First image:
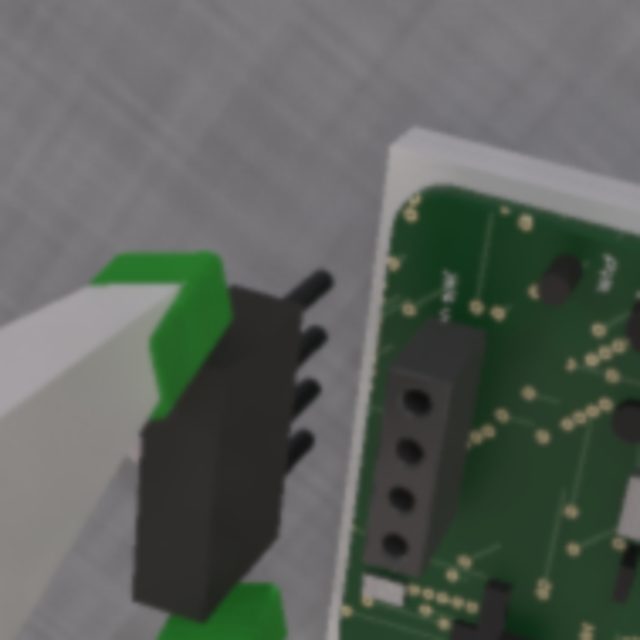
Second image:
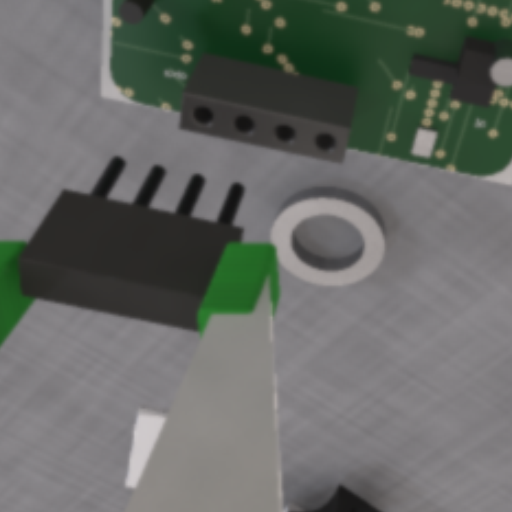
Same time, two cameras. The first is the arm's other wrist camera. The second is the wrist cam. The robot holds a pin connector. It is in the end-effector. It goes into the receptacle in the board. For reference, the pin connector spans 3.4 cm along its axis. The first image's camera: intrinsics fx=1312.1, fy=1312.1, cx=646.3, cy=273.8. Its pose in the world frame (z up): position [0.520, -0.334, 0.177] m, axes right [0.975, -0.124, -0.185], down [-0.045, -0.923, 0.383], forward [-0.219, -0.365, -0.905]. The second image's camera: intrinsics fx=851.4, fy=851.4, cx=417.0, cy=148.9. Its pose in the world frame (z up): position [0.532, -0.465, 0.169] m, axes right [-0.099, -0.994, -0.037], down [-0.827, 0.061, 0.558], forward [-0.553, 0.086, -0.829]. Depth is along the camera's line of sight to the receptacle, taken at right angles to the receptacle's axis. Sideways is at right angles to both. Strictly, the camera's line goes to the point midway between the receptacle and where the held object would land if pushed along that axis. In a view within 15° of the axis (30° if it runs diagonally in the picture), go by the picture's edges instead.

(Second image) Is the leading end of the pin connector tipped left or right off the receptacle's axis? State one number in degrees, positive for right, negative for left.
1.0
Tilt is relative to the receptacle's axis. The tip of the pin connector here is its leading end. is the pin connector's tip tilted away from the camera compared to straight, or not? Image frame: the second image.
no
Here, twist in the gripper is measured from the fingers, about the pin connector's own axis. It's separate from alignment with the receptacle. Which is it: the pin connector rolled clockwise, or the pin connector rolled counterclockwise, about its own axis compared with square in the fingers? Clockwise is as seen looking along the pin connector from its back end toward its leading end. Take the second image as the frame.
clockwise
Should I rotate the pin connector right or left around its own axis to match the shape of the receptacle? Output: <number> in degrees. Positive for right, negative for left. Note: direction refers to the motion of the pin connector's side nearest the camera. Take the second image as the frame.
0.3
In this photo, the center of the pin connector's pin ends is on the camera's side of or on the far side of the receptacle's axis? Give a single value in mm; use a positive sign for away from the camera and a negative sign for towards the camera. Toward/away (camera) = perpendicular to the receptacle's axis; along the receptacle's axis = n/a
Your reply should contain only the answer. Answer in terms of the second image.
16.7
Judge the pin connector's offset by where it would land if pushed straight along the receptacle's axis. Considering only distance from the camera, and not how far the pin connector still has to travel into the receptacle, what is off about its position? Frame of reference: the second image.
It is too far from the camera
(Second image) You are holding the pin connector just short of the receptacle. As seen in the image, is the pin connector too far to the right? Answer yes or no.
No
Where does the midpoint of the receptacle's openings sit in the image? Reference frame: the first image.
(404, 477)
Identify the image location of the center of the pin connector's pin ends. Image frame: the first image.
(313, 361)
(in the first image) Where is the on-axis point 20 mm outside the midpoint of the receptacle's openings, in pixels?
(347, 562)
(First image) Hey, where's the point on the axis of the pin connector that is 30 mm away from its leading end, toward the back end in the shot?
(195, 473)
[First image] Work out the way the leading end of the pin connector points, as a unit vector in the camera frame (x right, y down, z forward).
[0.21, -0.35, 0.91]
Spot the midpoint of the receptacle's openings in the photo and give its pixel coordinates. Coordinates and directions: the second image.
(264, 130)
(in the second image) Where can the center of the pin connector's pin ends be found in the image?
(178, 175)
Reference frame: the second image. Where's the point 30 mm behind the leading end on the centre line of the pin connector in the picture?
(126, 280)
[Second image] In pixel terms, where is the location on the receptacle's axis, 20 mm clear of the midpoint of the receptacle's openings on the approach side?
(242, 191)
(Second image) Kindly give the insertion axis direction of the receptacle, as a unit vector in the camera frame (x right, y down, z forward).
[0.04, -0.56, 0.83]
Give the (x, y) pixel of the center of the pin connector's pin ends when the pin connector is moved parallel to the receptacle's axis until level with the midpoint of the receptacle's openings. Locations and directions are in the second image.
(180, 170)
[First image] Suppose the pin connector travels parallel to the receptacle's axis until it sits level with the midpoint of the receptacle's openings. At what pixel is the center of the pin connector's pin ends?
(319, 355)
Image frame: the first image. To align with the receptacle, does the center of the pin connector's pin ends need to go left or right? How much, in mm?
right, 19.1 mm
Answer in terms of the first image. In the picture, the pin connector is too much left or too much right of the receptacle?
Too much left
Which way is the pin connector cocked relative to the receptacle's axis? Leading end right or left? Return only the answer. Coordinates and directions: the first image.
right
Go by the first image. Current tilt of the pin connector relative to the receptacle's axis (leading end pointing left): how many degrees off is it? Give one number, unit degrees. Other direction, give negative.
-2.0
